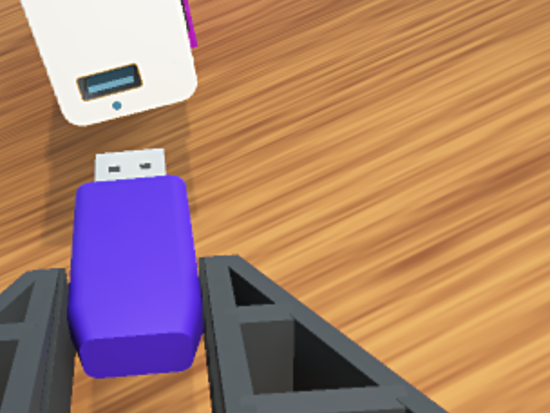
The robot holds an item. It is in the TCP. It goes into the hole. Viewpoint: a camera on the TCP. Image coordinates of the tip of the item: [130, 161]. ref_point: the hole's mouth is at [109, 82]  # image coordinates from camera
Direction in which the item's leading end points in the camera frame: [-0.02, -0.57, 0.82]
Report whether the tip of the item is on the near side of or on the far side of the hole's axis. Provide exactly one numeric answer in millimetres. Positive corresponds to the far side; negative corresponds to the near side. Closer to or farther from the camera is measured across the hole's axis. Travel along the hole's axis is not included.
2.0
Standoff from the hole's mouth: 27.5 mm
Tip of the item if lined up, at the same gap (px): [108, 151]
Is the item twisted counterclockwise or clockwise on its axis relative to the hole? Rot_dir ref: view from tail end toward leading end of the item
Clockwise
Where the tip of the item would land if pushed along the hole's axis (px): [128, 91]
